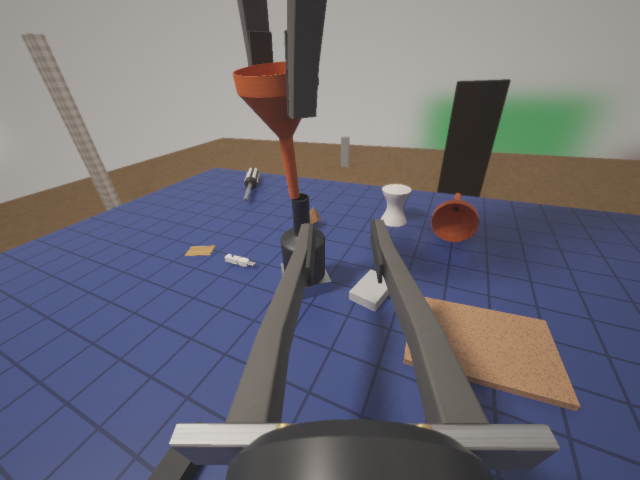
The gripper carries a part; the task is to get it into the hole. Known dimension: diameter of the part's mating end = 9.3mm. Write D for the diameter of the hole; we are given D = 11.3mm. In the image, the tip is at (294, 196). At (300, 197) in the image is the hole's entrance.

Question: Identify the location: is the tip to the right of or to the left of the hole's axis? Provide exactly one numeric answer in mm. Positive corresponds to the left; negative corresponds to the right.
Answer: 4.0

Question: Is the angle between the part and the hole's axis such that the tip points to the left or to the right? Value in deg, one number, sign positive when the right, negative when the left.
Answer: 4
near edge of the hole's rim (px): (300, 200)
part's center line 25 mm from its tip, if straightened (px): (292, 165)
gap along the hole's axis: 1.8 mm
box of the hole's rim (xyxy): [292, 193, 307, 200]
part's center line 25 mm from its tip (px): (290, 166)
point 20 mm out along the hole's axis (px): (298, 173)
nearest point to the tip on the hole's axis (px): (299, 195)
